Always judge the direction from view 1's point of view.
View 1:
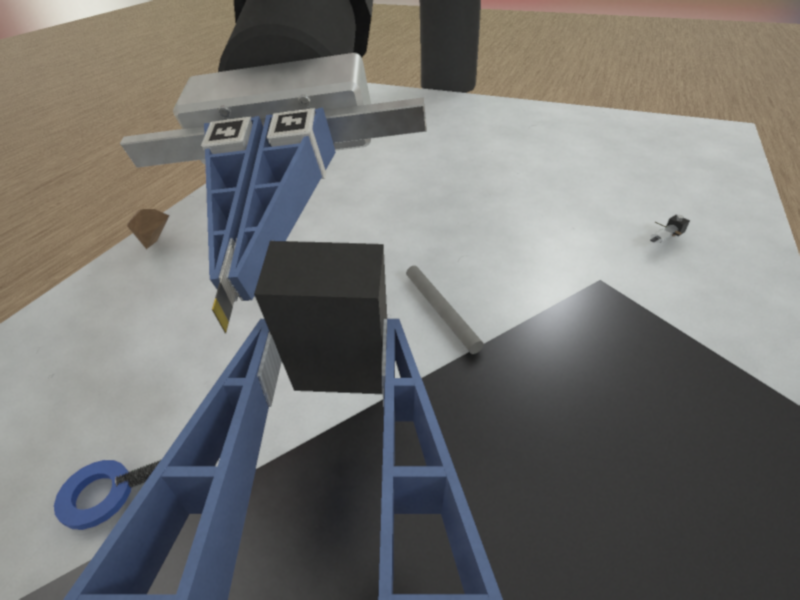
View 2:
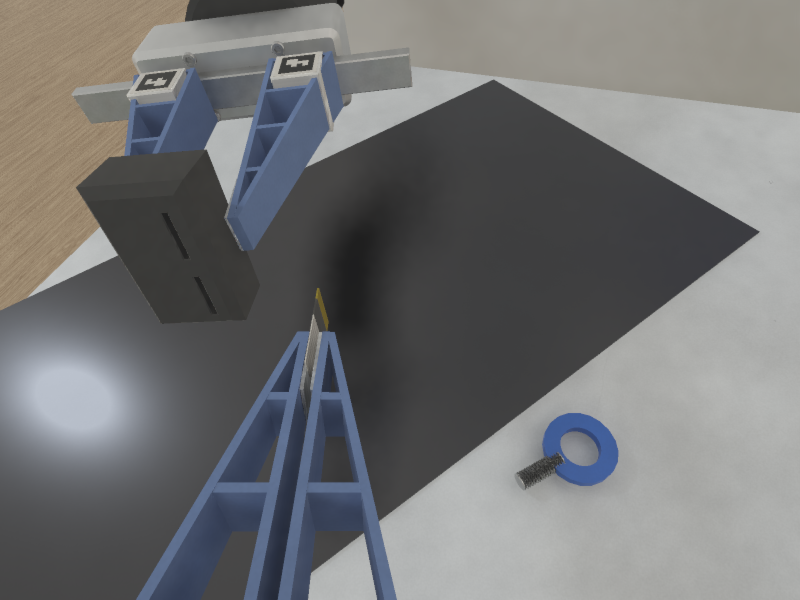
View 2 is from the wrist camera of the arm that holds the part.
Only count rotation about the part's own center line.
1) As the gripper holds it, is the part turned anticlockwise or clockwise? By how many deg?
Clockwise, 7°
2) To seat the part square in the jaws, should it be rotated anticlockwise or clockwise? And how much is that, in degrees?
Anticlockwise, 7°
